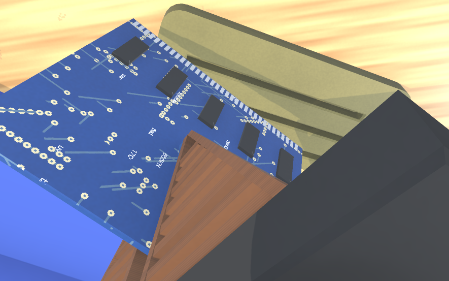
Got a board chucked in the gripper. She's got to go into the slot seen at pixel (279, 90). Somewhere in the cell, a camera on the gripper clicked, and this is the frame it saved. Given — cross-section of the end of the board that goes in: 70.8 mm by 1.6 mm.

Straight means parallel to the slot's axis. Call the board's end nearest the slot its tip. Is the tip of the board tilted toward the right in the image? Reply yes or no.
yes
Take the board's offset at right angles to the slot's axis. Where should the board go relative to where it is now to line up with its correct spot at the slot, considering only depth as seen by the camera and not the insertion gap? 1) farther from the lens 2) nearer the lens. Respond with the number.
1
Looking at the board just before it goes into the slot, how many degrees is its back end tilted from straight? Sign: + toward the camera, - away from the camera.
+6°
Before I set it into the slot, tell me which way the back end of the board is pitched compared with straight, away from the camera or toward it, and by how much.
Toward the camera by 6°
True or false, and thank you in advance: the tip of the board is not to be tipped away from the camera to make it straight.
True
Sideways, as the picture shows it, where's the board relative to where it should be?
Too far left
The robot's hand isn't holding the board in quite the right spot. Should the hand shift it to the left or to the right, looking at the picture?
It should shift it to the right.
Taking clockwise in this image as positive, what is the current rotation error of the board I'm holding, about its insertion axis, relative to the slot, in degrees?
+15°
